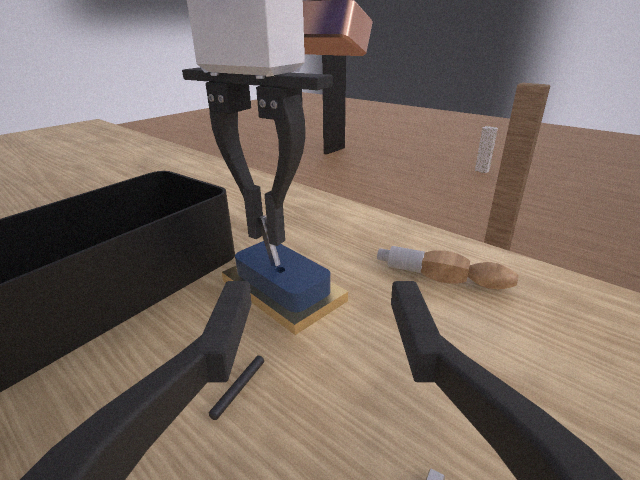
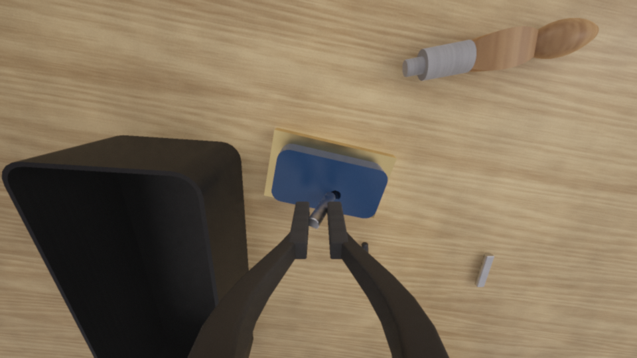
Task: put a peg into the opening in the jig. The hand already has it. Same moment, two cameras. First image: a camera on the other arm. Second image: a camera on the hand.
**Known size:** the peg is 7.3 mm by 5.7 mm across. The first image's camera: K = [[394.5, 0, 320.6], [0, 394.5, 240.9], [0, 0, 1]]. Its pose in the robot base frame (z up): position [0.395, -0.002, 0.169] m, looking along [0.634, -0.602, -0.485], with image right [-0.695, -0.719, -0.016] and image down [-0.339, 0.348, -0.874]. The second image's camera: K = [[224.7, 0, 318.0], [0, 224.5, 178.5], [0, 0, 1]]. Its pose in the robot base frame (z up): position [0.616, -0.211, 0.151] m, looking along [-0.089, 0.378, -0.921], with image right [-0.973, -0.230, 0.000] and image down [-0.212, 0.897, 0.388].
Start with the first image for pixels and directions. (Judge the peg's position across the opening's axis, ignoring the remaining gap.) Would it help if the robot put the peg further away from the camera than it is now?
No
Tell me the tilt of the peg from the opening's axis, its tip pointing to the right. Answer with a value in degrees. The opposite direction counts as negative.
11
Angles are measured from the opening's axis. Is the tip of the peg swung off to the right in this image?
Yes.
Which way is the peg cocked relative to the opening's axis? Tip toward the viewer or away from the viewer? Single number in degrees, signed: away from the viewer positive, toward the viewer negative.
-14
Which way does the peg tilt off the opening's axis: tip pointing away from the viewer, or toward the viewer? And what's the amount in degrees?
Toward, 14 degrees
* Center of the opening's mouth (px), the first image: (279, 269)
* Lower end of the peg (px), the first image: (276, 265)
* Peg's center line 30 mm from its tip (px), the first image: (264, 226)
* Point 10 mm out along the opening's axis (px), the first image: (278, 257)
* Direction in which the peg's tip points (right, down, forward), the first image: [0.24, 0.93, 0.28]
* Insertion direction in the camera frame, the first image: [0.02, 0.87, 0.49]
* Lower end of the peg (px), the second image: (330, 196)
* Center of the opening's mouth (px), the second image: (335, 195)
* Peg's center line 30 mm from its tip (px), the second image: (316, 218)
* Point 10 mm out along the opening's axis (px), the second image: (336, 202)
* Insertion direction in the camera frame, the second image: [0.00, -0.39, 0.92]
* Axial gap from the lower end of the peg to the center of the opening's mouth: 2.4 mm
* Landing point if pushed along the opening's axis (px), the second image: (330, 195)
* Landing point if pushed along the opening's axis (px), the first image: (276, 268)
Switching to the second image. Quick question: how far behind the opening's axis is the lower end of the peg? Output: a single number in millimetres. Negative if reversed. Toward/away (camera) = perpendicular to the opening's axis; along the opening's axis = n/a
-1.0
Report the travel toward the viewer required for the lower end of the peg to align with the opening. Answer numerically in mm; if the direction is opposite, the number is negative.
-1.0
